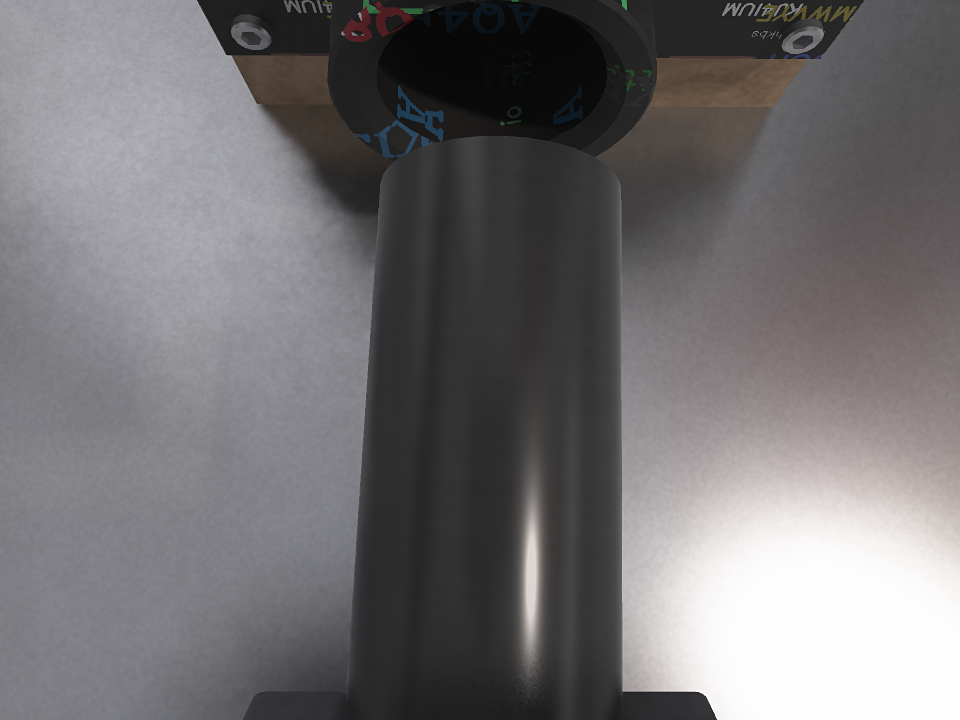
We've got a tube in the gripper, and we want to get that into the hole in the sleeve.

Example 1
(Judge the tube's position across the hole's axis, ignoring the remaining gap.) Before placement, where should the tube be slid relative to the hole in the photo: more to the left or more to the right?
It should be slid more to the left.
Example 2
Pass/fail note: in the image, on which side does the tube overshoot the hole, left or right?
Right
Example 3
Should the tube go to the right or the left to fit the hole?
It should go to the left.
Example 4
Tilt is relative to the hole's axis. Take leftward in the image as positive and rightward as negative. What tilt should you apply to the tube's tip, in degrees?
2.2°
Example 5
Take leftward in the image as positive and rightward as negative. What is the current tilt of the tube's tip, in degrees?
-2.2°
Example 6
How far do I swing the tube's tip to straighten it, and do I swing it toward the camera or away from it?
3.5°, away from the camera
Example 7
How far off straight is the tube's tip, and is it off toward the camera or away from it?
3.5°, toward the camera
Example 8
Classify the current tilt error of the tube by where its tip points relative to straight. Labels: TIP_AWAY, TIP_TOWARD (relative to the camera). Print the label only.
TIP_TOWARD
